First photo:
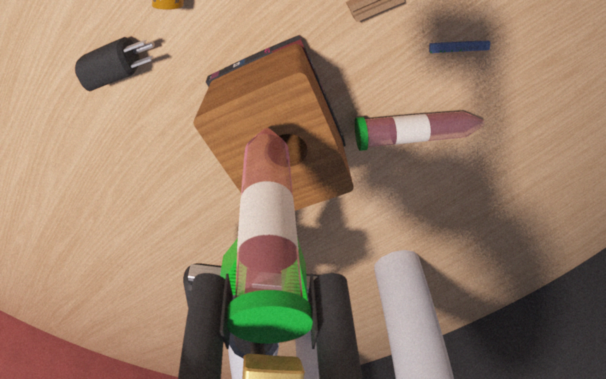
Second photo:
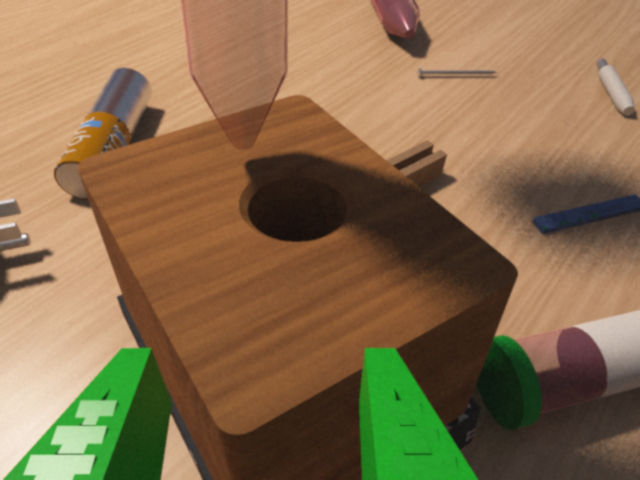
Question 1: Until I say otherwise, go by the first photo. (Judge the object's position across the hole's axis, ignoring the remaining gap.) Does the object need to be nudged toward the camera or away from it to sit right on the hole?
Away from it
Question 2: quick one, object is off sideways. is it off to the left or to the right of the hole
to the left
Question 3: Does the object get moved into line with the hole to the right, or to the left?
right
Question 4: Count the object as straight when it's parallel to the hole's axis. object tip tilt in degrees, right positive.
-2
